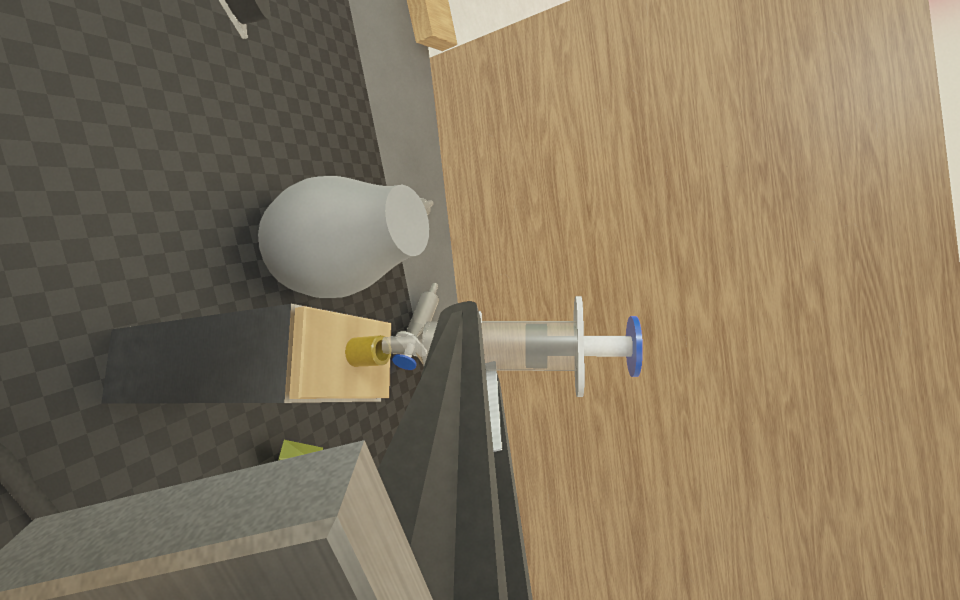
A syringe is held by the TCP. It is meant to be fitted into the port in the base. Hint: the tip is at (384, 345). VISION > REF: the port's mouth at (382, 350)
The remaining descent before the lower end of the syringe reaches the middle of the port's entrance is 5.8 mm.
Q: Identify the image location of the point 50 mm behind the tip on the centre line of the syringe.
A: (555, 345)

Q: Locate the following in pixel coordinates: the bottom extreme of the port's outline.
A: (383, 360)

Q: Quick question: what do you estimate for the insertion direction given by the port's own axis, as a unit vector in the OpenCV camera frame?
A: [-0.87, 0.10, 0.48]

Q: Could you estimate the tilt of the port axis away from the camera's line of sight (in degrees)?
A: 49.9°

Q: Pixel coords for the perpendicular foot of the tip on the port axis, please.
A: (397, 349)

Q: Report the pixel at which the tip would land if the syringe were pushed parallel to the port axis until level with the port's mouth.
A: (369, 346)

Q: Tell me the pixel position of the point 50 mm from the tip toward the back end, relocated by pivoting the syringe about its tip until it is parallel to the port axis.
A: (542, 333)

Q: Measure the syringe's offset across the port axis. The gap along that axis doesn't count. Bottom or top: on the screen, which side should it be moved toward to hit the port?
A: bottom

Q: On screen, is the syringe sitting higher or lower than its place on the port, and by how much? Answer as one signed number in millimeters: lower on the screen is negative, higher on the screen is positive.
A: +1.5 mm

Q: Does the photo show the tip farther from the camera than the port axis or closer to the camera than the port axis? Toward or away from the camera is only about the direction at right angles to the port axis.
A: Closer

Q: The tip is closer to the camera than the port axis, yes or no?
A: Yes

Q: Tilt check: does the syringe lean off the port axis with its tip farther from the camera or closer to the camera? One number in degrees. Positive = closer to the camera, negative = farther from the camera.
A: 21.9

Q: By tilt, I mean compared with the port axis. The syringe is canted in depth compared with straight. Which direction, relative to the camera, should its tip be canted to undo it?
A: Away from the camera
